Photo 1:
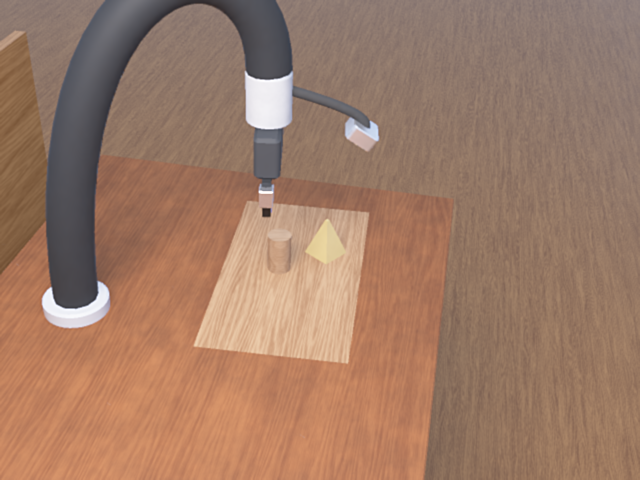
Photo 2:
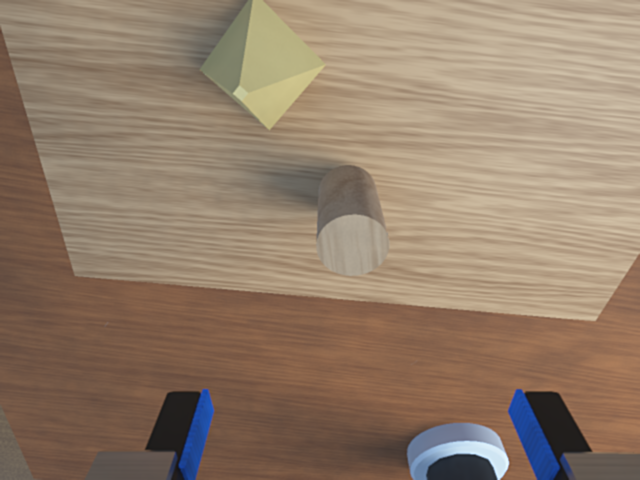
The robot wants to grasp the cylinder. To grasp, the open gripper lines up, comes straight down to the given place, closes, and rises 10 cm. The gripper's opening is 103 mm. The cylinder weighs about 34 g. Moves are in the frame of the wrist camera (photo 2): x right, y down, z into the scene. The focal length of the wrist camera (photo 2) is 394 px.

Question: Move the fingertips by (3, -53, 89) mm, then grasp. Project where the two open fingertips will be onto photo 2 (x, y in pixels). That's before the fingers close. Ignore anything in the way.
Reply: (259, 243) and (440, 242)

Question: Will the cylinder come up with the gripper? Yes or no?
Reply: No
